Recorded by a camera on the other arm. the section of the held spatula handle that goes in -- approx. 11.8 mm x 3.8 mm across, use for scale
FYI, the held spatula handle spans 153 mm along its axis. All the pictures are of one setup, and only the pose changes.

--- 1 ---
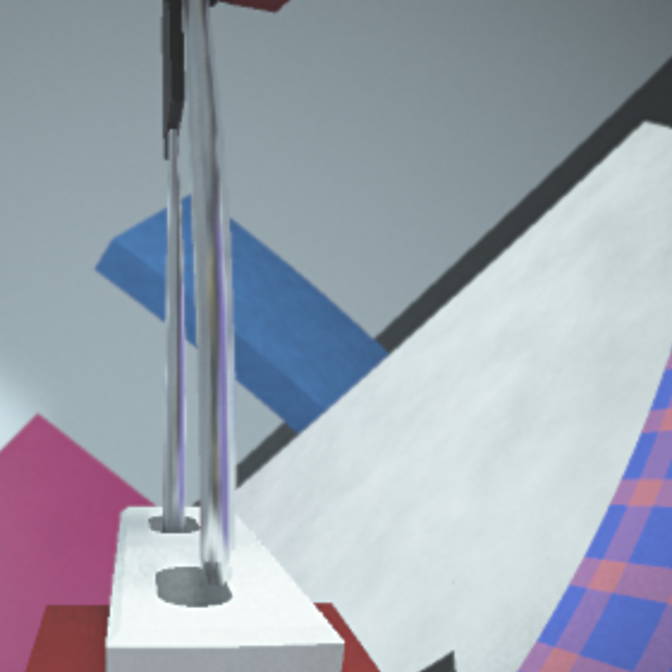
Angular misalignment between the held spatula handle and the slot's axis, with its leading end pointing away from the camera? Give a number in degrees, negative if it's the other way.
2.0
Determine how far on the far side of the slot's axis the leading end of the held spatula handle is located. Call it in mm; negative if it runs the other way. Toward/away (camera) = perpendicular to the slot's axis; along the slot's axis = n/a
3
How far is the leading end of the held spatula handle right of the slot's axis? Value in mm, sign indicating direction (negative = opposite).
3
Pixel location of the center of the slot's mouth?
(192, 584)

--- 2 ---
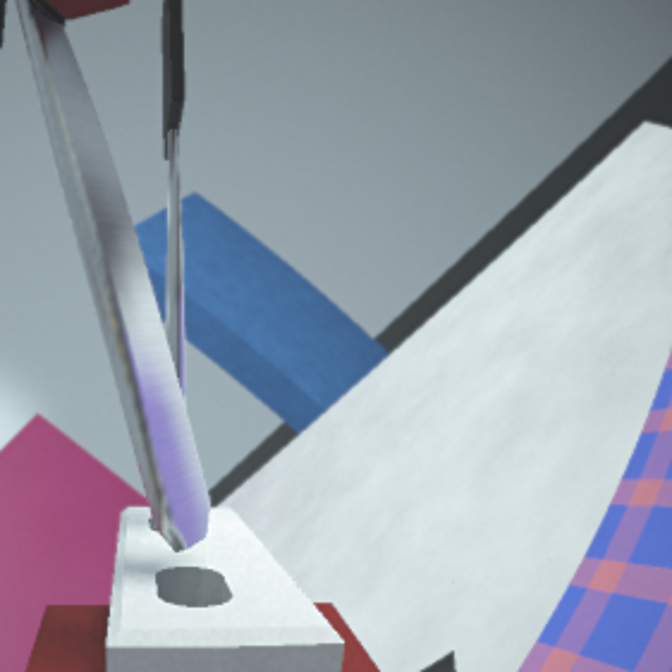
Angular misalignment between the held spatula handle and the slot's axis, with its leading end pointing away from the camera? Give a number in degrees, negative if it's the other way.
-0.5
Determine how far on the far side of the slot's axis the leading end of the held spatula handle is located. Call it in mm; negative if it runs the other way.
5
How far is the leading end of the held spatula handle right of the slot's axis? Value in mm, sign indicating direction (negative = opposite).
0
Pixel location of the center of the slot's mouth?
(192, 584)

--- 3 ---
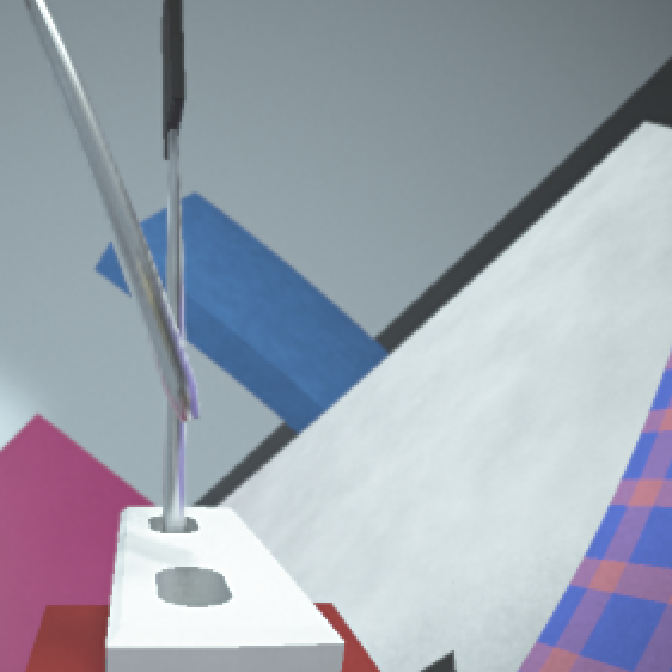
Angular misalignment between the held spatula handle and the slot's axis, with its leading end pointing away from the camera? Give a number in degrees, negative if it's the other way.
-4.0
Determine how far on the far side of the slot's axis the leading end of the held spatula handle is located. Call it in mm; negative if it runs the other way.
5
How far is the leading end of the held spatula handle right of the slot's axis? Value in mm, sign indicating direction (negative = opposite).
-1
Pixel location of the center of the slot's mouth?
(192, 584)

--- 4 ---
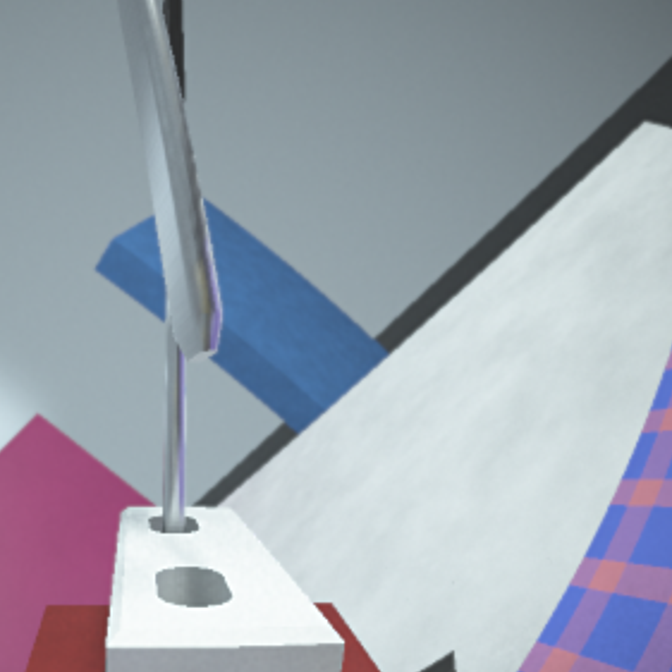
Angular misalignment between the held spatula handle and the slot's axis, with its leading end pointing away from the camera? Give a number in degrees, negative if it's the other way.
-6.1
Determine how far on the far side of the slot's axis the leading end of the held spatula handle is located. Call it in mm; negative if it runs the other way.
-2
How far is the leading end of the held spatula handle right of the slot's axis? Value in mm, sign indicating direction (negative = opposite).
1
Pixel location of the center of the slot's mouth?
(192, 584)
